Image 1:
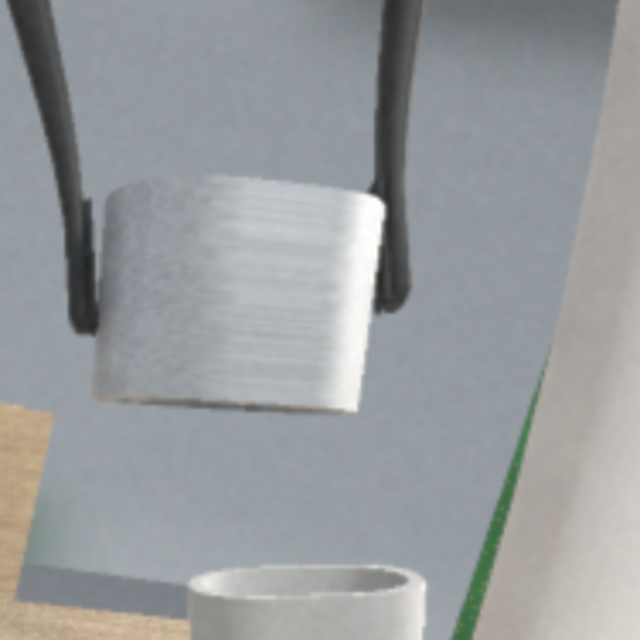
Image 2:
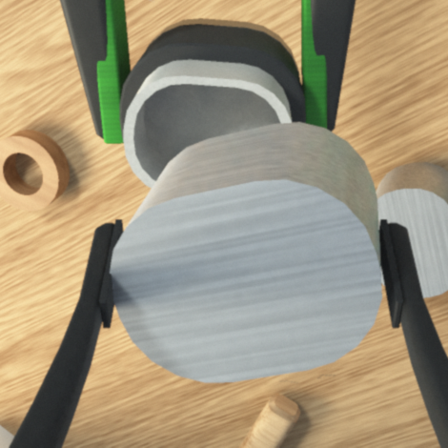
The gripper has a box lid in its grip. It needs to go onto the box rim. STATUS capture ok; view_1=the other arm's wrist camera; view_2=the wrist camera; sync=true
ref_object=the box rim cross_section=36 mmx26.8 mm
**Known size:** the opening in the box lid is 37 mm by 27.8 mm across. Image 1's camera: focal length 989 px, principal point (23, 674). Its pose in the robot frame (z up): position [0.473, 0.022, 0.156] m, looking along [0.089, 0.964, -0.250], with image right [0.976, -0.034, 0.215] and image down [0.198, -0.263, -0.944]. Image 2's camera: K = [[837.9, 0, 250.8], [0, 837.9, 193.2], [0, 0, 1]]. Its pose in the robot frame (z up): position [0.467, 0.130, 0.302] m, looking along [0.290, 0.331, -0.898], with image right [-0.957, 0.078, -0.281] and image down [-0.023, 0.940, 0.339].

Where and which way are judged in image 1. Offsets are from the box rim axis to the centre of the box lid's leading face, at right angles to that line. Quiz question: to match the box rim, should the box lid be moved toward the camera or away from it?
Toward it

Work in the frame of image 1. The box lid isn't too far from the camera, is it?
Yes, it is.

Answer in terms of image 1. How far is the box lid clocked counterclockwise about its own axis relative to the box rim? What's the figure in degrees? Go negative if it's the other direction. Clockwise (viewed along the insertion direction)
19

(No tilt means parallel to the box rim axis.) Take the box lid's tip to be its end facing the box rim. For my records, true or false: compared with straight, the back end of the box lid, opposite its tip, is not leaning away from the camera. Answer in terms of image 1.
False

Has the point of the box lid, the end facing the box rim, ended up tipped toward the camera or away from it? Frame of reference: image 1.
Toward the camera

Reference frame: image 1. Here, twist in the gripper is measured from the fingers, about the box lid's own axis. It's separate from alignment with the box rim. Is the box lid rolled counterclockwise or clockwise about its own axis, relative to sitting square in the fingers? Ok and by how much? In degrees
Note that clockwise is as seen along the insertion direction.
Counterclockwise, 15 degrees

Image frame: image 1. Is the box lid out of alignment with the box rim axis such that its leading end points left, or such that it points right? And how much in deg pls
Left, 6 degrees

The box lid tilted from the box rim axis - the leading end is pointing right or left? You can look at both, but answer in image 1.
Left

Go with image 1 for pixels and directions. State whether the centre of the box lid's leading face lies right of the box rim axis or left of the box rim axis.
Left

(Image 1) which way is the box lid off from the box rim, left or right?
left
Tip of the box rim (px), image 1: (303, 580)
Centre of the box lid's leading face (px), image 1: (221, 406)
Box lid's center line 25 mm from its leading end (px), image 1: (238, 238)
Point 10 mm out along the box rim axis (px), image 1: (303, 517)
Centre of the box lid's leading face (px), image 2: (264, 212)
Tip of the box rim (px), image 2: (208, 140)
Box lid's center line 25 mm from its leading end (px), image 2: (247, 273)
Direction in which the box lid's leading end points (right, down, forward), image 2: [0.12, -0.36, 0.92]
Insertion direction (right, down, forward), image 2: [0.01, -0.33, 0.94]
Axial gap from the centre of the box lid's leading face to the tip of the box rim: 27.6 mm
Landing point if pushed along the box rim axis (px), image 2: (263, 167)
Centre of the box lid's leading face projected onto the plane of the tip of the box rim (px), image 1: (223, 577)

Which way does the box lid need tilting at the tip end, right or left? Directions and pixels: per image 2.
Left

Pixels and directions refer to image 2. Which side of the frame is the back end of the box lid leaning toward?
Left

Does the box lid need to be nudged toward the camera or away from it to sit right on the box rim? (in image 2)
Toward it

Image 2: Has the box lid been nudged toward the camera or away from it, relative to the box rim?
Away from it
